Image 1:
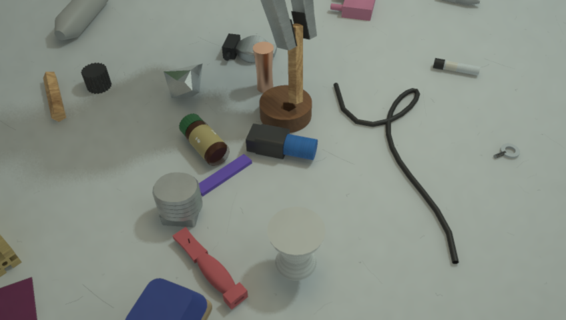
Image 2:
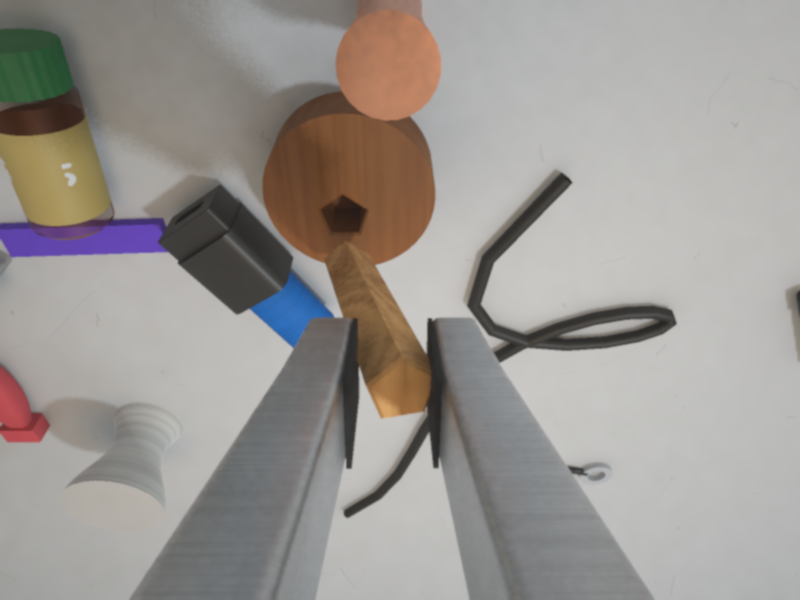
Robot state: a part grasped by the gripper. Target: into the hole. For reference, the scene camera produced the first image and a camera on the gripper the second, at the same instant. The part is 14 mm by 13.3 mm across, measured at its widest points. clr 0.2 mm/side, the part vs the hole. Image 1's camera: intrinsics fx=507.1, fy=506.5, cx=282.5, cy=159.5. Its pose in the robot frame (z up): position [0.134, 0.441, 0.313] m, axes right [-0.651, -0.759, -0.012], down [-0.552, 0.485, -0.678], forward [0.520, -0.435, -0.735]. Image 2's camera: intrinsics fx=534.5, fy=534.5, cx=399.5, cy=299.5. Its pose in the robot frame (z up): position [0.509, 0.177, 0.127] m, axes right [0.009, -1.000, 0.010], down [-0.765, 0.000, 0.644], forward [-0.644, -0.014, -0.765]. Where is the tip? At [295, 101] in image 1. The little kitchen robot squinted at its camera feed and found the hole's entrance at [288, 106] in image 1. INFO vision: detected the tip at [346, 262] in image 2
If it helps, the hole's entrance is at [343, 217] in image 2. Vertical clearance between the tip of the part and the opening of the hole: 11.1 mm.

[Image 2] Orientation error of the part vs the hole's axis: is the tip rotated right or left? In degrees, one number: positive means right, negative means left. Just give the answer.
-10
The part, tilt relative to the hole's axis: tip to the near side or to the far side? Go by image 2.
far side
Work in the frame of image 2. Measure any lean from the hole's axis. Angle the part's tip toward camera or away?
toward
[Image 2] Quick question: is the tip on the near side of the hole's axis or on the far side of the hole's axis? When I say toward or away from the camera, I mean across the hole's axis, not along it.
far side
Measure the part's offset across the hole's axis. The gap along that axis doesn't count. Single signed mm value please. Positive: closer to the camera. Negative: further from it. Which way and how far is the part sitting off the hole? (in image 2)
-9.3
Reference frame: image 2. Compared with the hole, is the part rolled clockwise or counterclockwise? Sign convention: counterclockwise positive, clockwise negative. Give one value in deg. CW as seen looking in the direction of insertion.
0
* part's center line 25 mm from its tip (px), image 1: [295, 76]
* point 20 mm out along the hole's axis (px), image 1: [288, 90]
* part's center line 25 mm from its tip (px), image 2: [360, 293]
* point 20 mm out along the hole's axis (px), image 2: [339, 253]
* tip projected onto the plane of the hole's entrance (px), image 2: [348, 242]
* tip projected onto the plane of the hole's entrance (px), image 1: [295, 110]
